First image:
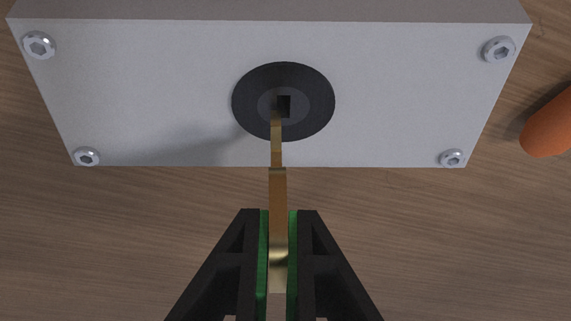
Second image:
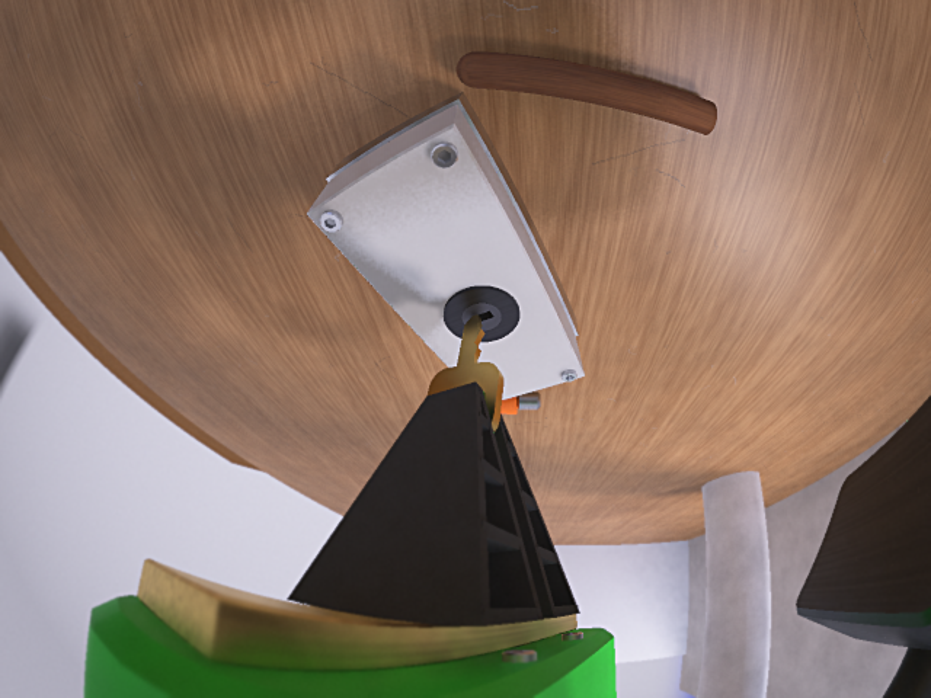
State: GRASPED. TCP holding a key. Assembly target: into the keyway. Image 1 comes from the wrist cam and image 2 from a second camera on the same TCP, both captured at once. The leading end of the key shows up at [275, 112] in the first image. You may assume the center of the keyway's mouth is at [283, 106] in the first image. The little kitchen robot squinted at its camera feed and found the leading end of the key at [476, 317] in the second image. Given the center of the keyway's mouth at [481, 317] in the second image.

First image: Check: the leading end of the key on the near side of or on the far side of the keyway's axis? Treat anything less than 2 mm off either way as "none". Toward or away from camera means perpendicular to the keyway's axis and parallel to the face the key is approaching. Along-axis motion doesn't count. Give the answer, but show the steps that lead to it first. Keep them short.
The first image: tip at [275, 112], keyway at [283, 106]
The second image: tip at [476, 317], keyway at [481, 317]
Let g be the gap along the axis, d the offset away from the first image's camera, and s the offset to the right in the first image
s ≈ -1.9 mm
In the first image it looks 1.4 mm out along the axis: 0.68 g + 0.74 d + 0.01 s = 1.4
In the second image it looks -1.5 mm across the axis (right is positive): -0.9 d + 0.45 s = -1.5
Solving: g = 1.3 mm, d = 0.7 mm
Final answer: none
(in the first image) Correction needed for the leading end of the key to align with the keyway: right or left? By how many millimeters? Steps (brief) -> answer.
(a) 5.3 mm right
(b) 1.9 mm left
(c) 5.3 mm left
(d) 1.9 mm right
Tip at [275, 112], keyway at [283, 106]
Gap along the axis ≈ 1.3 mm
Pushed straight in, it lands at [275, 109]
Its miss has a component of 8.0 px left
Scale that way ≈ 4.24 px/mm
Offset = 8.0 / 4.24 = 1.9 mm
Final answer: d
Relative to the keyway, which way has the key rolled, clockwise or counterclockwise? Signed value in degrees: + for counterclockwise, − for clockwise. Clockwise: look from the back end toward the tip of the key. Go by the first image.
0
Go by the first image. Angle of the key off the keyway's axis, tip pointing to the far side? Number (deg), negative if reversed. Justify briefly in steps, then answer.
If it were straight, the key would be seen about 43° from end-on
It's seen about 53° from end-on
Its back end leans 53 - 43 = 10° to the far side, so its tip points to the near side
Final answer: -10
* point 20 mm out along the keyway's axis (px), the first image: [284, 172]
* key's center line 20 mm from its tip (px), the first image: [276, 188]
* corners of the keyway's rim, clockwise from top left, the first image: [276, 95], [290, 95], [289, 118], [276, 117]
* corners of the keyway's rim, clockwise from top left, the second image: [469, 318], [489, 310], [494, 316], [473, 324]
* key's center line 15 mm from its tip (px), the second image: [470, 357]
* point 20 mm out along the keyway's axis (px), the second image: [483, 368]
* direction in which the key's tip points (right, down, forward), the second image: [0.15, -0.81, 0.56]
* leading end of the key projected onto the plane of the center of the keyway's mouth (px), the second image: [476, 314]
